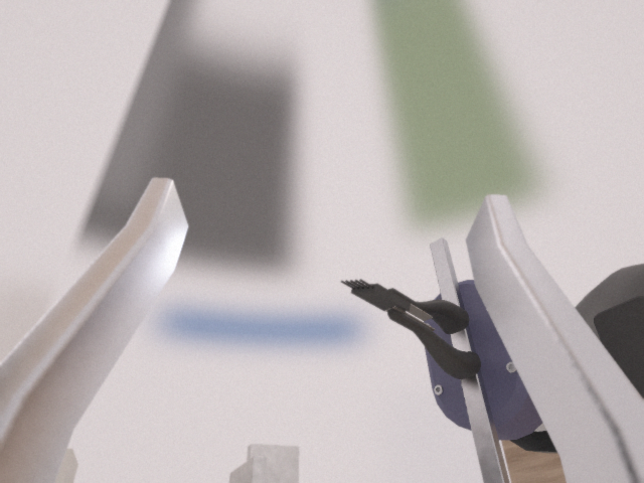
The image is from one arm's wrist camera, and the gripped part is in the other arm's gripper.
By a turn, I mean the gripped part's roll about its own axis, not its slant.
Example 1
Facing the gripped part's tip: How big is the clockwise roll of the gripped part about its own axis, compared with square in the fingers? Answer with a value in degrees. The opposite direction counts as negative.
22
